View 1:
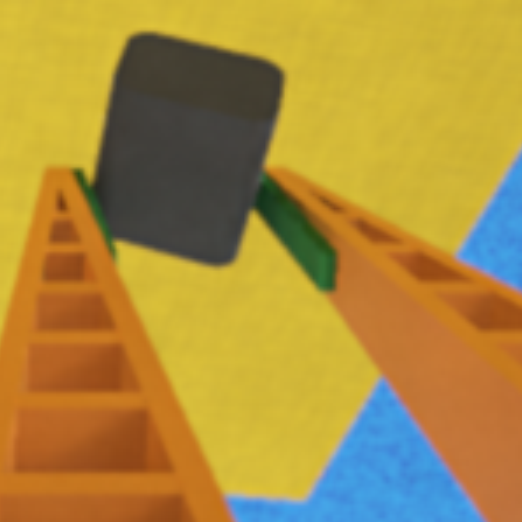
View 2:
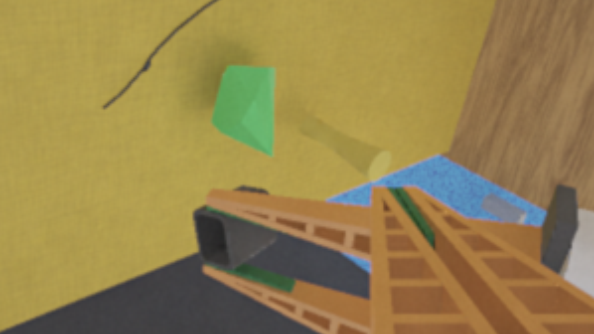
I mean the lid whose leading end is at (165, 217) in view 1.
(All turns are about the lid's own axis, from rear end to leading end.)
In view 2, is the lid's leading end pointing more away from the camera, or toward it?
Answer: toward

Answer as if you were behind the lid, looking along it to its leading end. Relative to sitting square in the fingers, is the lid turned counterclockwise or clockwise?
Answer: clockwise
